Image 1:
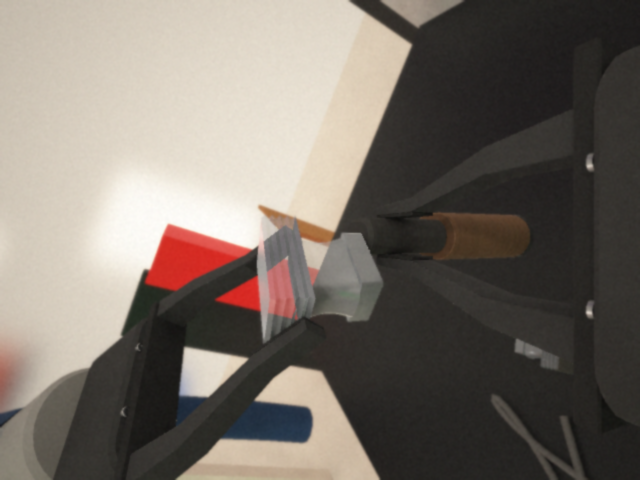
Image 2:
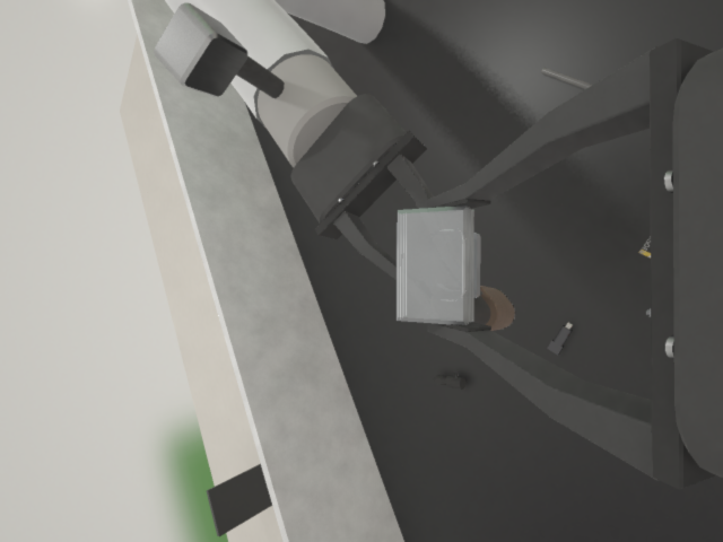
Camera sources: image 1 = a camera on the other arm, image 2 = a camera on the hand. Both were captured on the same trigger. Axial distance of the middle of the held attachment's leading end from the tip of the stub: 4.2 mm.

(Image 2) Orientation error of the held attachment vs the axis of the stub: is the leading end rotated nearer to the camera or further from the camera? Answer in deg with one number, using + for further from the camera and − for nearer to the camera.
5
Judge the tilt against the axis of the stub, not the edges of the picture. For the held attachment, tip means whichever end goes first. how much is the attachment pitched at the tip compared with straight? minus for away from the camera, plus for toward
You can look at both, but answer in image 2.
-5°
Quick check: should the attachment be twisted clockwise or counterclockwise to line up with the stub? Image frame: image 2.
counterclockwise
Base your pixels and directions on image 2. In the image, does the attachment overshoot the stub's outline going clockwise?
Yes.
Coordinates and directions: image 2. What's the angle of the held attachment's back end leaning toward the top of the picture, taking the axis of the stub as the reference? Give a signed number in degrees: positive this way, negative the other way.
-5
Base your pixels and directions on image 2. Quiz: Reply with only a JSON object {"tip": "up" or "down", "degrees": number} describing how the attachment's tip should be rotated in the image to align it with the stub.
{"tip": "down", "degrees": 5}
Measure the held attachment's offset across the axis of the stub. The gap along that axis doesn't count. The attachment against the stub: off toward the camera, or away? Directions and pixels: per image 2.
toward the camera
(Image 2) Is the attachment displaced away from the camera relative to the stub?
No
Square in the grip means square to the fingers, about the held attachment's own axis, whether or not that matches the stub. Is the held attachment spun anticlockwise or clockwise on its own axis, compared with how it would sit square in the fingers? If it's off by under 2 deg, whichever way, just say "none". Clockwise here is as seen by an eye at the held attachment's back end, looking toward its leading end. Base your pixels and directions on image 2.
none
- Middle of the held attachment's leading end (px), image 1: (364, 275)
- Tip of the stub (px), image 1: (356, 236)
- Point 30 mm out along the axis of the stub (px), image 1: (301, 236)
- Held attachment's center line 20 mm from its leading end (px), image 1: (322, 276)
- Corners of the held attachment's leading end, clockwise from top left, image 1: (361, 231), (384, 283), (367, 321), (348, 269)
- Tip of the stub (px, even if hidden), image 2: (448, 307)
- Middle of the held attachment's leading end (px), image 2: (455, 265)
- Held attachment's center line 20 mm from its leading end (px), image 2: (446, 265)
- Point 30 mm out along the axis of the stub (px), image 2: (428, 307)
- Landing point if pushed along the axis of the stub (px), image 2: (458, 266)
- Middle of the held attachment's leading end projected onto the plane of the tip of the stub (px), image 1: (372, 275)
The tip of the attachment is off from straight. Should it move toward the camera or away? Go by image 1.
away
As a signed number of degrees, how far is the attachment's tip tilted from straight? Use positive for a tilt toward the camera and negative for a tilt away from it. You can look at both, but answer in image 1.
+7°
